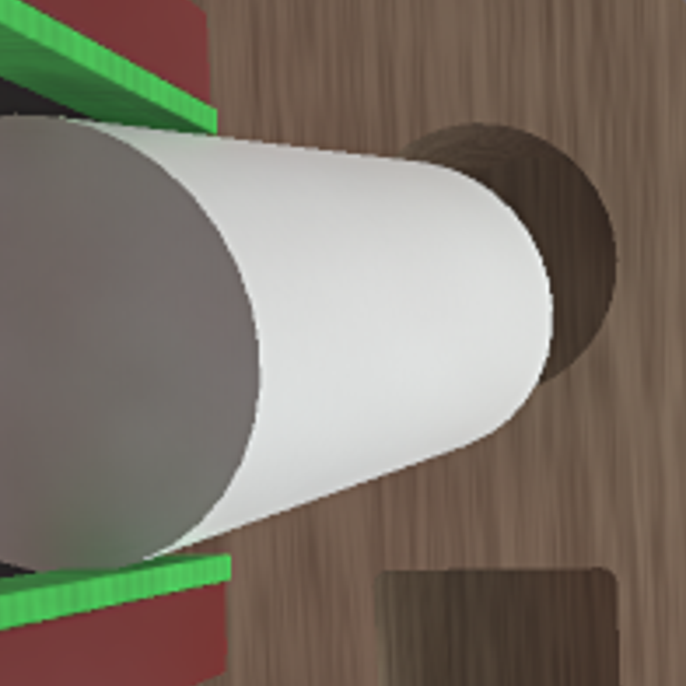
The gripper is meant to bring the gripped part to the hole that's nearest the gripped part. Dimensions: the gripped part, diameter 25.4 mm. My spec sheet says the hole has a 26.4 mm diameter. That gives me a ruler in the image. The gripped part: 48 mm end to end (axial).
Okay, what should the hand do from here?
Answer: Swing the gripped part's back end 5.9° up in the image and 4.2° towards the camera, pivoting on its leading end. Shift the gripped part 5.5 mm up in the image and 1.2 mm towards the camera. Then guide it straight in.
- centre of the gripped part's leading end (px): [412, 309]
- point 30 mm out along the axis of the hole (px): [366, 231]
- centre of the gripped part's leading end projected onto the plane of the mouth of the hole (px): [461, 315]
